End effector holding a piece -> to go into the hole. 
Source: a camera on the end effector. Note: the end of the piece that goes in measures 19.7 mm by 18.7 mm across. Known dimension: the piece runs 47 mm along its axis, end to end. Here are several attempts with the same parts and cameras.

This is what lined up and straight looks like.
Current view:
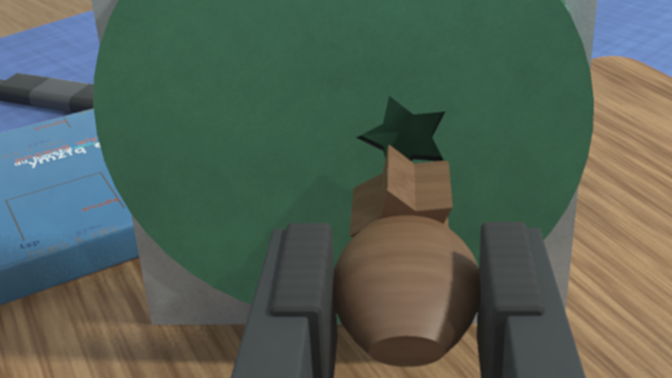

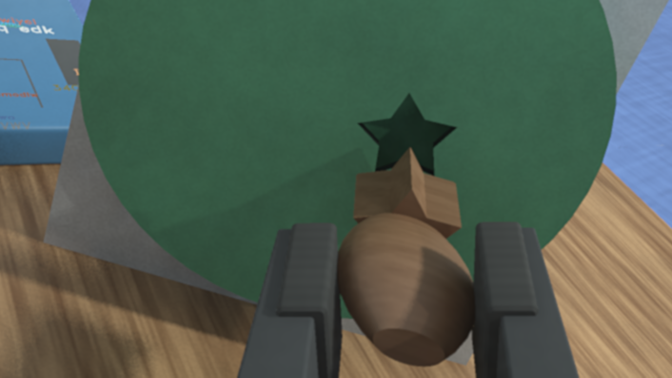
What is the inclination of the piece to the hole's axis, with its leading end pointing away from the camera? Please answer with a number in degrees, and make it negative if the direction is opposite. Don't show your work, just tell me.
+2
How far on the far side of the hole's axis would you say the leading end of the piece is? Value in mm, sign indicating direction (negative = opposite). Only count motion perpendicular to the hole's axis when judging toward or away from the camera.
+6.1
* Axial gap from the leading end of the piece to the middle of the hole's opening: 9.9 mm

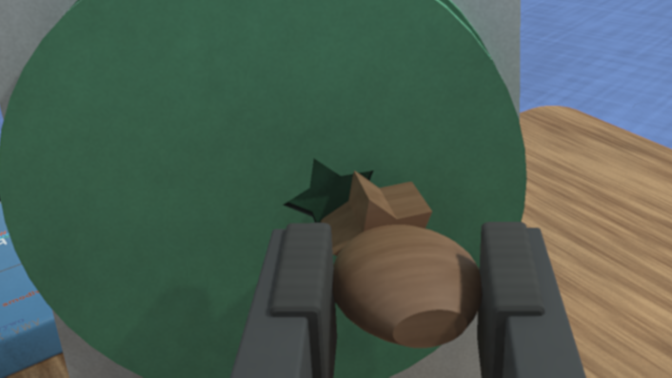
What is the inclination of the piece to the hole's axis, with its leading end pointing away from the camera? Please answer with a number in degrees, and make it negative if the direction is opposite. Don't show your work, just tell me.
+7
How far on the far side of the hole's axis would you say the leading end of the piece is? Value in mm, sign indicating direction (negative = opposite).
-0.7
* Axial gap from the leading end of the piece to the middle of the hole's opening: 7.6 mm

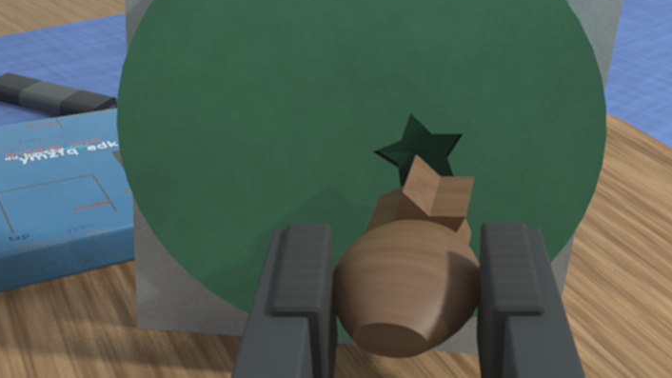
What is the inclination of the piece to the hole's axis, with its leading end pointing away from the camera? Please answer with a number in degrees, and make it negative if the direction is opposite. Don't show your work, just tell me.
+3
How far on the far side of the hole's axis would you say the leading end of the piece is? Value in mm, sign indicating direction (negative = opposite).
-1.5
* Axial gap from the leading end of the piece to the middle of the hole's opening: 22.0 mm

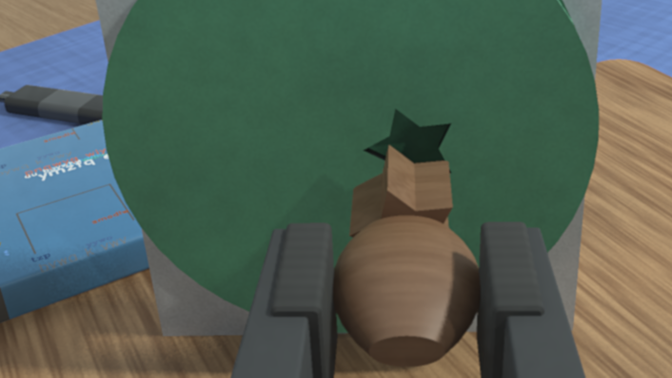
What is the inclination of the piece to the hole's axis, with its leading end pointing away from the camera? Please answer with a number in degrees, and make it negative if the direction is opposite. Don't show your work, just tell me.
0
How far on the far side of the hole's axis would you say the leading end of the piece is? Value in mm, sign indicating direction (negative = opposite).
-3.0
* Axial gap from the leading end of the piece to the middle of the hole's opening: 19.5 mm

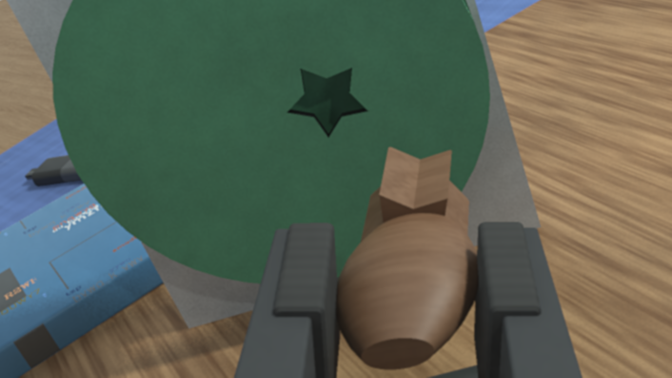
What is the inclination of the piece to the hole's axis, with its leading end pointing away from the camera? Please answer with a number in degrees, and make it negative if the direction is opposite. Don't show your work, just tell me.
-3
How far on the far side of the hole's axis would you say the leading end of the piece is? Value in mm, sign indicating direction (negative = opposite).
-4.5
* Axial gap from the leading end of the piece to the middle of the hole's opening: 48.9 mm

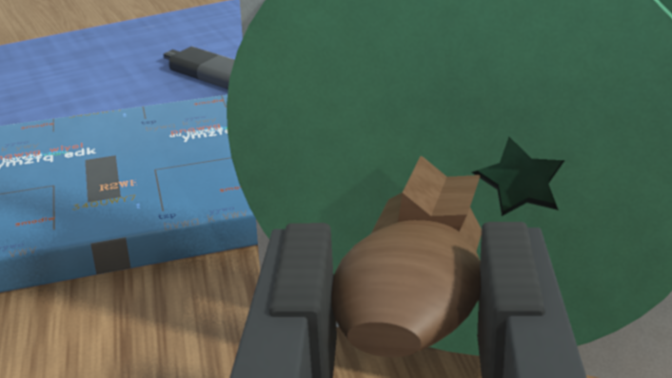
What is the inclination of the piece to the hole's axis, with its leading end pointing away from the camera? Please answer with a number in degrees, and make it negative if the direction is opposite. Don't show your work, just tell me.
+6
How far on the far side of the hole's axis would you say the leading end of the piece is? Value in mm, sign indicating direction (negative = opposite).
-0.6
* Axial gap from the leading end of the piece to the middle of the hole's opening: 16.9 mm

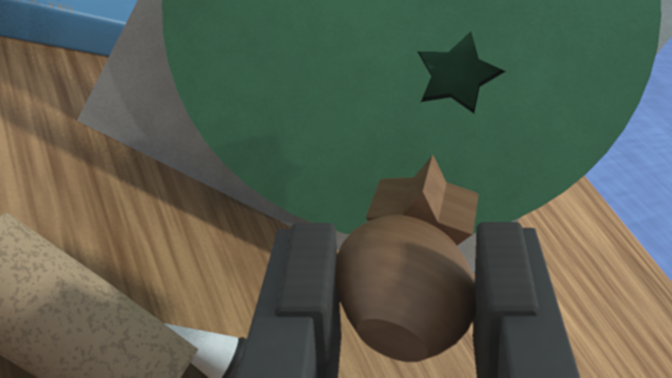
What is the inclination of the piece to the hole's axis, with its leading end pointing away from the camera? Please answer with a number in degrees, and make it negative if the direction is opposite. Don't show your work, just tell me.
+7
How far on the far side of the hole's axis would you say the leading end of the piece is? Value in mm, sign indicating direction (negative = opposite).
+12.3
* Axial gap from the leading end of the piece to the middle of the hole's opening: 30.3 mm
